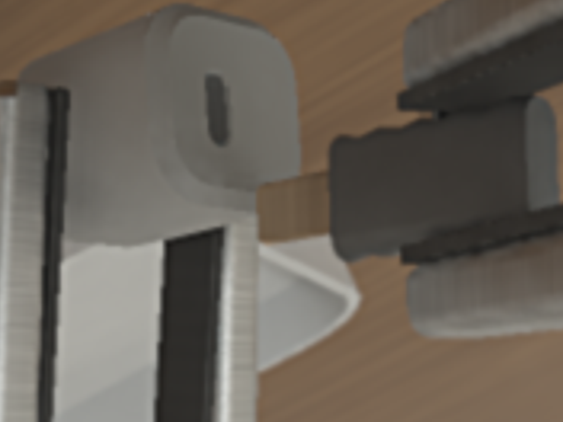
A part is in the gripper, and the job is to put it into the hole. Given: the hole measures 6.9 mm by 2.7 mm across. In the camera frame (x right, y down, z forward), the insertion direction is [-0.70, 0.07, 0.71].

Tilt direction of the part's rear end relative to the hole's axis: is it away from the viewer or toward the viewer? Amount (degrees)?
1° toward
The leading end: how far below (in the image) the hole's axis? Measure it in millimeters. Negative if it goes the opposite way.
10.9
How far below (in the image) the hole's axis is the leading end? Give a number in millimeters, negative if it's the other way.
10.9
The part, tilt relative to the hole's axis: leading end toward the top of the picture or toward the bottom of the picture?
Up
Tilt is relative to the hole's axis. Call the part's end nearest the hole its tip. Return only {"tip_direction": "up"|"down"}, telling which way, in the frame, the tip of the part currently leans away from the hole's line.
{"tip_direction": "up"}
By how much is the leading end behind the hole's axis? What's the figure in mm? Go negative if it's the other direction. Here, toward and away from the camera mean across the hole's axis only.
1.1
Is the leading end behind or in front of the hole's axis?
Behind
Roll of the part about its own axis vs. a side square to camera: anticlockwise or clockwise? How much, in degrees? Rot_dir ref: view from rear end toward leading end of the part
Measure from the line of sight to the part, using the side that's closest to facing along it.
13° clockwise
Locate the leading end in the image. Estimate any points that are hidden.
[263, 215]
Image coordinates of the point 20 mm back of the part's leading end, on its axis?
[428, 184]
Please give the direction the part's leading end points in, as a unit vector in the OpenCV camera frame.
[-0.70, 0.03, 0.71]
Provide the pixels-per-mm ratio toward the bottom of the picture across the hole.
10.7
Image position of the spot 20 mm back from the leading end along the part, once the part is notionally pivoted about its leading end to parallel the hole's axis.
[428, 173]
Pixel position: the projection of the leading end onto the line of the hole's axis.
[225, 106]
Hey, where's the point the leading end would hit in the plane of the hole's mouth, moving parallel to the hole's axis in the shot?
[256, 216]
